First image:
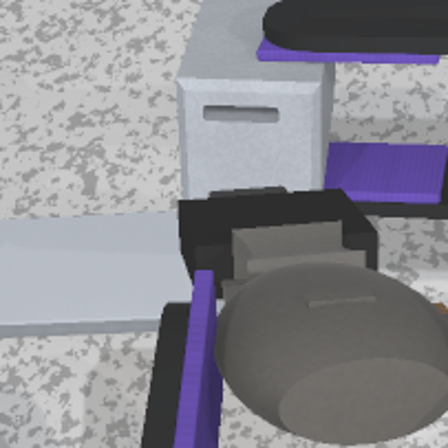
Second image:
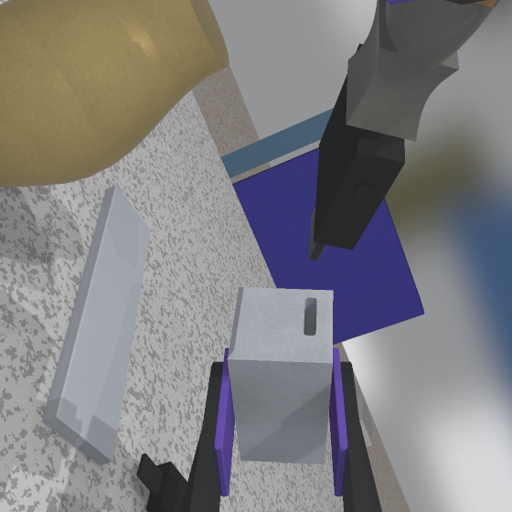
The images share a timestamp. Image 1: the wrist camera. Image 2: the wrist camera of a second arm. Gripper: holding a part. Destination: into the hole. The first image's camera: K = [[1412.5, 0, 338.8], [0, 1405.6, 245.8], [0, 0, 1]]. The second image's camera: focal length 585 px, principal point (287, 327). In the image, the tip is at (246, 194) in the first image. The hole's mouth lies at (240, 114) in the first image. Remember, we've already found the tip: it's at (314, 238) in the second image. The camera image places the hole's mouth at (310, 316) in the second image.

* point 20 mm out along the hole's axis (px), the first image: (227, 169)
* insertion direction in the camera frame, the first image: [0.05, -0.53, 0.85]
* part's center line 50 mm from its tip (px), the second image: (413, 33)
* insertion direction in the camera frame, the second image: [0.00, 0.68, 0.74]
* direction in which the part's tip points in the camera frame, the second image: [-0.24, 0.44, 0.87]
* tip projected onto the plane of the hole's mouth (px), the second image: (311, 327)
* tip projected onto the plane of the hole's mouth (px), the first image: (263, 113)
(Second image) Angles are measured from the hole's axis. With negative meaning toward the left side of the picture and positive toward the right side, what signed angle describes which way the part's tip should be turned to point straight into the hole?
+15°
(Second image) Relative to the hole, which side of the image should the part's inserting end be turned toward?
Right
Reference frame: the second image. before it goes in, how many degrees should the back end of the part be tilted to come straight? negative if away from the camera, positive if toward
-15°
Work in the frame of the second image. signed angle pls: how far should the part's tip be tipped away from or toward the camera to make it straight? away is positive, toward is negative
-15°
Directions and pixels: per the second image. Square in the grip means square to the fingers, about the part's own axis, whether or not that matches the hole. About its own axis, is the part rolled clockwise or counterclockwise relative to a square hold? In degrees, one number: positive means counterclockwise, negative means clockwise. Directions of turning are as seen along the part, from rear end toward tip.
+2
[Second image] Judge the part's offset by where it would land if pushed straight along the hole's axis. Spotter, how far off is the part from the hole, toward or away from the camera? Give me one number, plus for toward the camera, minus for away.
+4.0 mm
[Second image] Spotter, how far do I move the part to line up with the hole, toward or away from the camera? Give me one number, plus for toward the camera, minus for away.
-4.0 mm
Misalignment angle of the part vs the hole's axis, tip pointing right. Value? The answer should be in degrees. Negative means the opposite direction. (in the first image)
-11
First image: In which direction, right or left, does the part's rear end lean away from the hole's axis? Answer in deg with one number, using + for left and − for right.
-11
